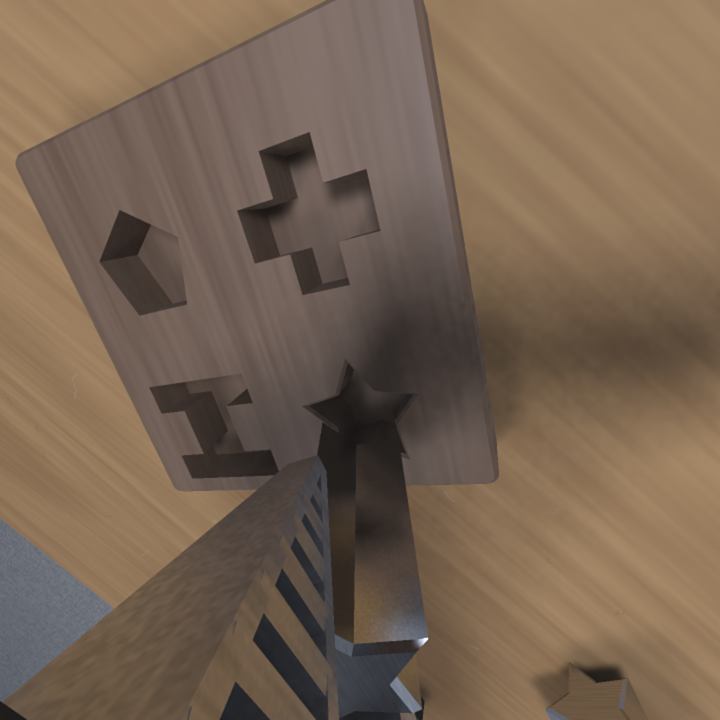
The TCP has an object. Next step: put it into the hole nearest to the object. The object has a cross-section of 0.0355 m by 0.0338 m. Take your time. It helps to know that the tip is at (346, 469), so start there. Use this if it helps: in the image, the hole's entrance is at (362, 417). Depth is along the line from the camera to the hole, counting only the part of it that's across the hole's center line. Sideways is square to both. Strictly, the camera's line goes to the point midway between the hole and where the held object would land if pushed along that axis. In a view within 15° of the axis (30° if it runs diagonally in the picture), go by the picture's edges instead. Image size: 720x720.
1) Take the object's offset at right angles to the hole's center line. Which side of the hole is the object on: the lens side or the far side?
the far side
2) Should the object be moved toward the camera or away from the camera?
toward the camera
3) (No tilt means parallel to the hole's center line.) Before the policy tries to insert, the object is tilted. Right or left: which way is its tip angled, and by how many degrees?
Left, 15.3 degrees
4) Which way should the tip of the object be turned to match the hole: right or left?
Right
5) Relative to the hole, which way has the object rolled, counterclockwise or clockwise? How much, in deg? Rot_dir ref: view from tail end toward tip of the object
Counterclockwise, 4.1 degrees
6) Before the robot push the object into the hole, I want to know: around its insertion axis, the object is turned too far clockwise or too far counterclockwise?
Too far counterclockwise
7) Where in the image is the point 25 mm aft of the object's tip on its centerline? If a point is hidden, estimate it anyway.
(343, 542)
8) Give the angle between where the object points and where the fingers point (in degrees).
0.0 degrees
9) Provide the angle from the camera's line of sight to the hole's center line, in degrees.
34.9 degrees
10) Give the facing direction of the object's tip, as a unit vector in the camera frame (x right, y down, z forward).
[0.00, -0.43, 0.90]
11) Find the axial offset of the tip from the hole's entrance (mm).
17.5 mm
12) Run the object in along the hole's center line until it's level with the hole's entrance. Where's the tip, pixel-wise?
(362, 436)
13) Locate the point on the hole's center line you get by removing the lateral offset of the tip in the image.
(346, 449)
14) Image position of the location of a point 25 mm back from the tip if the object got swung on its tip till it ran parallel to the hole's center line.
(314, 536)
